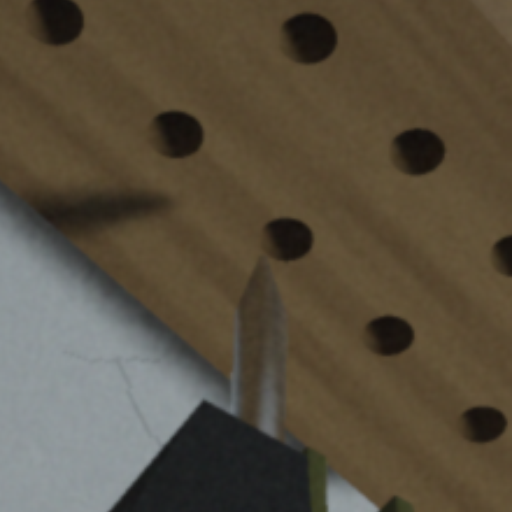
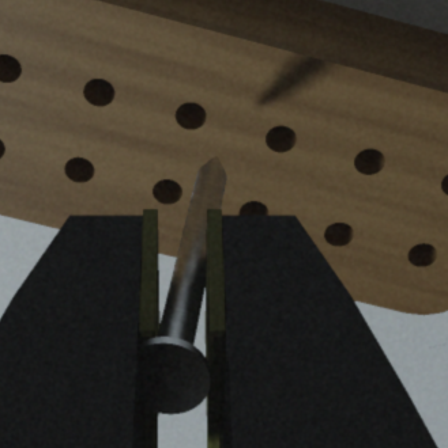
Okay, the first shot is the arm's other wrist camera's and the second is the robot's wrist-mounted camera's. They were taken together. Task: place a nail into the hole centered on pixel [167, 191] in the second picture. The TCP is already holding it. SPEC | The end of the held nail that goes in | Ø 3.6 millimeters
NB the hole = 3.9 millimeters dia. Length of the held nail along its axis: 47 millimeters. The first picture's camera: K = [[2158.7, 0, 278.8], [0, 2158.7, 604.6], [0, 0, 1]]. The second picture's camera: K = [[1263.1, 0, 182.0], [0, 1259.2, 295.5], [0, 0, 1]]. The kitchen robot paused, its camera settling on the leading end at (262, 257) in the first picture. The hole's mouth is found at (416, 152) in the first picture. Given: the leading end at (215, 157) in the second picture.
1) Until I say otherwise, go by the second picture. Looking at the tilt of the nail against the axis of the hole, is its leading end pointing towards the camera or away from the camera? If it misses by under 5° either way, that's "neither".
away

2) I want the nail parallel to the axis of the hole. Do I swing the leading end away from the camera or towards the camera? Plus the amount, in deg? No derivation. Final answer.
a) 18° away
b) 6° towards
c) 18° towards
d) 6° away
b

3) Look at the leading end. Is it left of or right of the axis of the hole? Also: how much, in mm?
6 mm right

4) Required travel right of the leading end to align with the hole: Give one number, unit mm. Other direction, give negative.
-6

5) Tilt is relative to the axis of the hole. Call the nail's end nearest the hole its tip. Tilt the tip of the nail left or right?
Left

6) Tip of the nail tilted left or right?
Right

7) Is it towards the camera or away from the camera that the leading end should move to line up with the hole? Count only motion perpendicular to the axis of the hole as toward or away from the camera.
away

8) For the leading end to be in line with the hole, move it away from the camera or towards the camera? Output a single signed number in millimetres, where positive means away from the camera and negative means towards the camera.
10
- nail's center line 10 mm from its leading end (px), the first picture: (259, 369)
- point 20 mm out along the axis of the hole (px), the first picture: (428, 344)
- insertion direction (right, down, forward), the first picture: [0.01, -0.74, 0.67]
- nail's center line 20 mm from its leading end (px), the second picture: (198, 236)
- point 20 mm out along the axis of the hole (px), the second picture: (157, 284)
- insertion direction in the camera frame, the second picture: [0.05, -0.61, 0.79]
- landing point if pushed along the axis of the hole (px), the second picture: (217, 130)
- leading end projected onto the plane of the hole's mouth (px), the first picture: (263, 199)

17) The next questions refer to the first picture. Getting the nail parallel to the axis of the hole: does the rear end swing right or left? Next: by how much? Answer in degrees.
1° right

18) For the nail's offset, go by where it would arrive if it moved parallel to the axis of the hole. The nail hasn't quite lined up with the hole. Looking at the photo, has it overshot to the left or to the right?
It has overshot to the left.
